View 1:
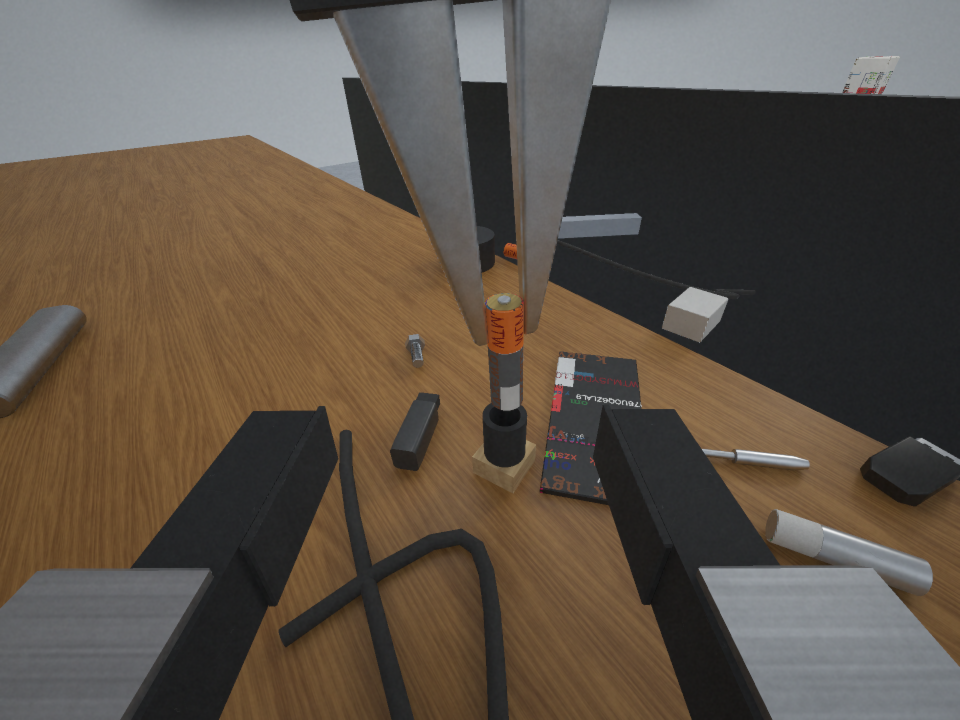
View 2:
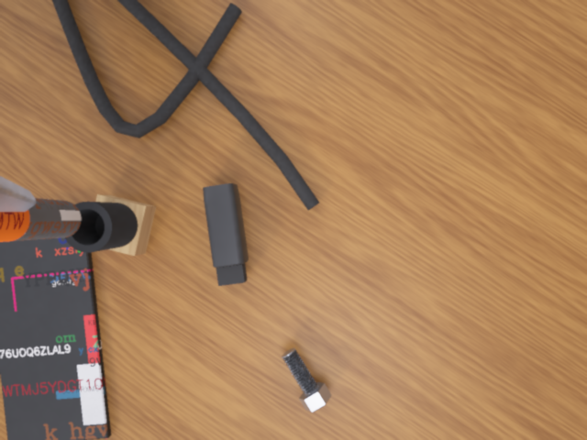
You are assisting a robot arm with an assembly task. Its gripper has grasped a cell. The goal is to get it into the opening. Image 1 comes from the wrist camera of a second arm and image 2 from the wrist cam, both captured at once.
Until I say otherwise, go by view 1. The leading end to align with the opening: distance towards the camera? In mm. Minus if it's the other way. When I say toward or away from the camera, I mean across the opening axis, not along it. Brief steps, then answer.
View 1: leading end at [506, 399], opening at [504, 414]
View 2: leading end at [63, 219], opening at [87, 227]
Let g be the gap along the axis, d the offset away from view 1's camera, and s the offset to the right in view 1
s ≈ 0.9 mm
In view 1 it looks 6.7 mm out along the axis: 0.71 g + 0.71 d = 6.7
In view 2 it looks -3.7 mm across the axis (down is positive): 0.98 d + 0.21 s = -3.7
Solving: g = 13.4 mm, d = -4.0 mm
So: -4.0
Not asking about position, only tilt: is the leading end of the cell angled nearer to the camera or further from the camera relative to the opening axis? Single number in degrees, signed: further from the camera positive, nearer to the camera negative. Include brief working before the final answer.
If it were straight, the cell would be seen about 47° from end-on
It's seen about 46° from end-on
Its rear end leans 47 - 46 = 1° nearer to the camera, so its leading end points further from the camera
So: 1
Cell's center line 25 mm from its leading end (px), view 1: [505, 355]
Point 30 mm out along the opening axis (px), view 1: [505, 365]
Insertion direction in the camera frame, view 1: [0.03, 0.80, 0.60]
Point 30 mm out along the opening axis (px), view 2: [41, 230]
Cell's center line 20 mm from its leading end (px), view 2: [30, 218]
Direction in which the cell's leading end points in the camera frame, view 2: [0.05, 0.00, 1.00]
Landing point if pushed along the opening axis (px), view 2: [82, 218]
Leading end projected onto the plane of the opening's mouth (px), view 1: [506, 420]
